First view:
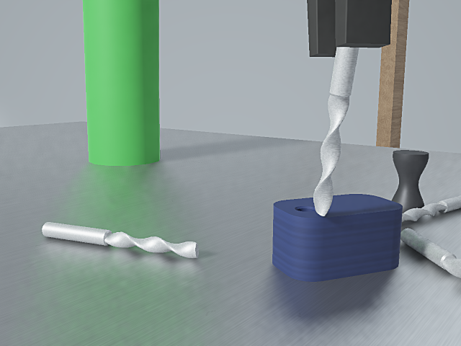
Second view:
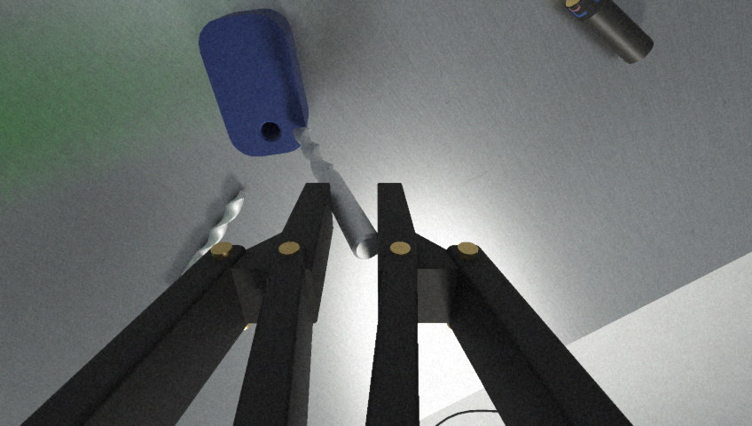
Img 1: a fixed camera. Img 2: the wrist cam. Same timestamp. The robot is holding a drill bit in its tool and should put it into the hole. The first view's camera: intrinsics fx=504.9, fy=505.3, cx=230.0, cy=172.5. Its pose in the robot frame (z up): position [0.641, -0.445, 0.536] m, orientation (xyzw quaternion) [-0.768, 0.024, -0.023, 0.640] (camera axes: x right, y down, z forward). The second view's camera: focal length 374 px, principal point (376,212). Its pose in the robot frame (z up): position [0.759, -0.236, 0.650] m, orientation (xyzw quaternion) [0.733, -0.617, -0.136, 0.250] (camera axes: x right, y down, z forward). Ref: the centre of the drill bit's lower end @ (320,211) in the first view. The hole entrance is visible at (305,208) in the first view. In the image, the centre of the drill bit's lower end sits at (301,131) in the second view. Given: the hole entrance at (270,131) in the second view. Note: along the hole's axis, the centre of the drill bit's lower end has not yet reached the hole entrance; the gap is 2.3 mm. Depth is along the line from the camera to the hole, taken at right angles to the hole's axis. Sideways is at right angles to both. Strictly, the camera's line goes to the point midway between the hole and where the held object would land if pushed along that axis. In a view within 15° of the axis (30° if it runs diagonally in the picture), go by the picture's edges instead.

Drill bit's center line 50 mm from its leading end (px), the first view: (338,101)
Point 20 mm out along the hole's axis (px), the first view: (307,166)
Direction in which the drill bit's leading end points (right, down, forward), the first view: [-0.08, 0.91, 0.40]
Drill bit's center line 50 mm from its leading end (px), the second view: (327,176)
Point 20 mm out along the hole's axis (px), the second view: (264,148)
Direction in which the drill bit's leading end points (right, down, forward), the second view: [-0.34, -0.50, 0.80]
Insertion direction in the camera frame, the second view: [-0.11, -0.54, 0.84]
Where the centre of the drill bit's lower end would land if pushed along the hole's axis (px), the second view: (301,129)
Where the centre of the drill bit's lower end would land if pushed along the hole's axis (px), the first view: (320,216)
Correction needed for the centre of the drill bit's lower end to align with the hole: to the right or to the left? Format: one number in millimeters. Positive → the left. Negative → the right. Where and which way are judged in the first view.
6.6
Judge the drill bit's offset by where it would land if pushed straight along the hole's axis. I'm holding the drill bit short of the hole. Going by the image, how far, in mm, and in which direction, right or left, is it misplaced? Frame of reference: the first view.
6.6 mm, right
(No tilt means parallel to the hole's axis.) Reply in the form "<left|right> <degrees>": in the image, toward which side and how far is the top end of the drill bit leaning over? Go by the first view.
right 6
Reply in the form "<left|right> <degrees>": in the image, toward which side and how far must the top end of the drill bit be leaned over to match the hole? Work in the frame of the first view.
left 6
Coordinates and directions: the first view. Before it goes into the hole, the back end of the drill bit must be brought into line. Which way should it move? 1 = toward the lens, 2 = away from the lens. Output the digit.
2
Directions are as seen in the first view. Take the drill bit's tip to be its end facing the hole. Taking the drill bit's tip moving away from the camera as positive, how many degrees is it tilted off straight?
12°
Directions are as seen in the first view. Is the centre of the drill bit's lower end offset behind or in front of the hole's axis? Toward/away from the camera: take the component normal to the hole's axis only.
In front
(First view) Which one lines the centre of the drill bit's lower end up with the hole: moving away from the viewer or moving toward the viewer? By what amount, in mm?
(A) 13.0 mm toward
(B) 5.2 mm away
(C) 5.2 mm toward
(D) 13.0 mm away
D
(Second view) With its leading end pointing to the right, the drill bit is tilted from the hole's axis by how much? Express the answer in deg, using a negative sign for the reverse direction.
-13
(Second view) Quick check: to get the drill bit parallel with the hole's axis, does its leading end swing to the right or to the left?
Right
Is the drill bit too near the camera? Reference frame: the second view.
Yes
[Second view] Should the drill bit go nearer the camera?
No
